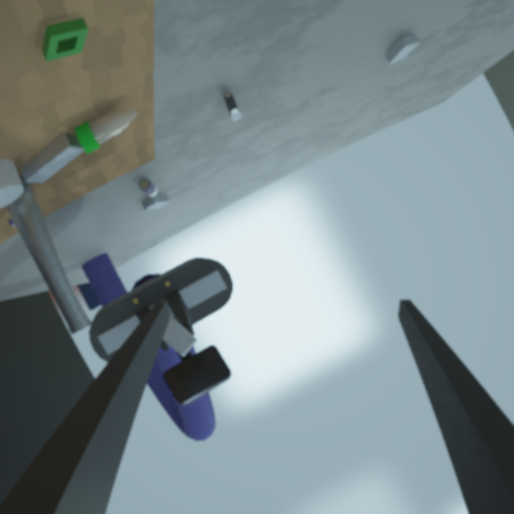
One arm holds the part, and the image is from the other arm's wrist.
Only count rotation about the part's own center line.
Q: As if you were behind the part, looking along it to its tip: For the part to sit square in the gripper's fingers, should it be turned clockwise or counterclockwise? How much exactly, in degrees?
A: counterclockwise, 20 degrees
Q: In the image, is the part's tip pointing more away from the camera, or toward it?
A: toward
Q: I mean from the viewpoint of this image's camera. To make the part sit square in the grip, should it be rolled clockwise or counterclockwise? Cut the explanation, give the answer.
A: clockwise
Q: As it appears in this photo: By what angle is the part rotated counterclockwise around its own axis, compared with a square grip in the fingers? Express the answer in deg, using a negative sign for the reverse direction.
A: +20
